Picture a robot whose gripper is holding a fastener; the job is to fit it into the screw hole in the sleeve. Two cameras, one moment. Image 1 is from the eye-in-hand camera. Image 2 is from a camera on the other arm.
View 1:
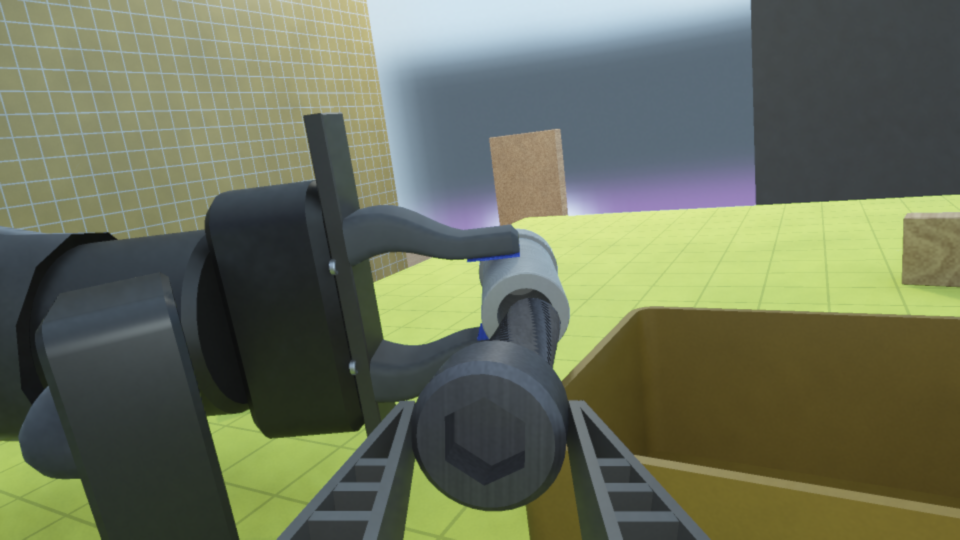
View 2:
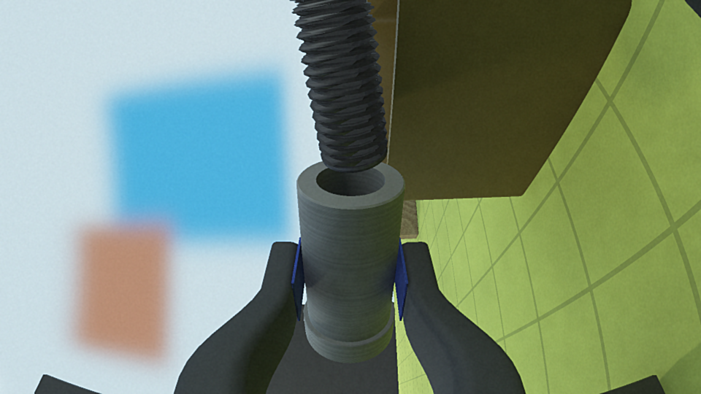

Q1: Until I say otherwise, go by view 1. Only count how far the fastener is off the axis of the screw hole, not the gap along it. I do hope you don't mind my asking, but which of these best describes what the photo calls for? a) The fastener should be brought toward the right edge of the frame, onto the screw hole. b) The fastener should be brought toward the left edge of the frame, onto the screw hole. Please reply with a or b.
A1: b
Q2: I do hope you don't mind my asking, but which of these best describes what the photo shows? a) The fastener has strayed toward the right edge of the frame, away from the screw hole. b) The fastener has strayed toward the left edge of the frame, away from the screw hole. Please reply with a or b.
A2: a
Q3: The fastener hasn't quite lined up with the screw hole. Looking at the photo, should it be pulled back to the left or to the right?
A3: It should be pulled back to the left.
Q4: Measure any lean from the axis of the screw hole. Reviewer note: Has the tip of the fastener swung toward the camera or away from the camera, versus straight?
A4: The tip has swung 9° away from the camera.
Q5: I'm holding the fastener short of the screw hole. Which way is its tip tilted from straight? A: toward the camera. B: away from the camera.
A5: B
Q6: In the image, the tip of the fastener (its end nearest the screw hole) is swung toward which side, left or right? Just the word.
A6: right
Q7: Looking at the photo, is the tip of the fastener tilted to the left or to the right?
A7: To the right.
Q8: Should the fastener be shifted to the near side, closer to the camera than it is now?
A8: Yes
